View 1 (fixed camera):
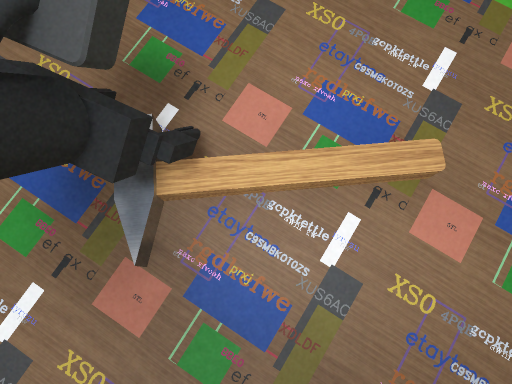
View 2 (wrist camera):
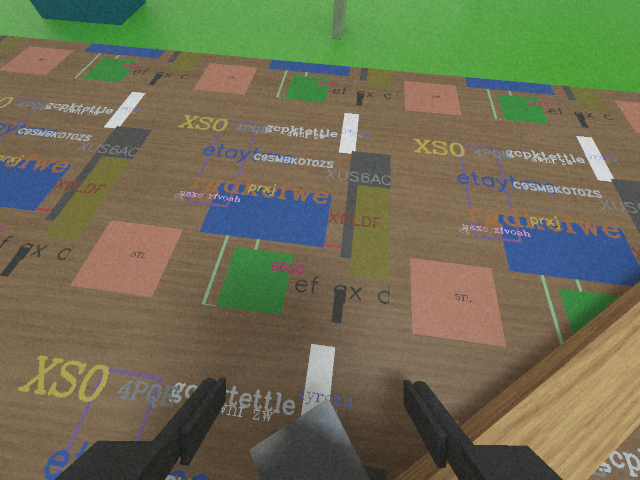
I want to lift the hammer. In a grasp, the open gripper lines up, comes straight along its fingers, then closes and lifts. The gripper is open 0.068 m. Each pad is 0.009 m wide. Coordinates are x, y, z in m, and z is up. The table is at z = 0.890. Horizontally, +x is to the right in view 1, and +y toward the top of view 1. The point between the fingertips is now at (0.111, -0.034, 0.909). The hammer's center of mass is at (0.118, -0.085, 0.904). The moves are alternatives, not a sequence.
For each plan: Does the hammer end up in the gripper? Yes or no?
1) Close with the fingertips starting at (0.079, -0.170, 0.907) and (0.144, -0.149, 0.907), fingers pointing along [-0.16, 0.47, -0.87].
No
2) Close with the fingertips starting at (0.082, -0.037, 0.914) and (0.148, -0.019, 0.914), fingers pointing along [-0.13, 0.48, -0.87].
No
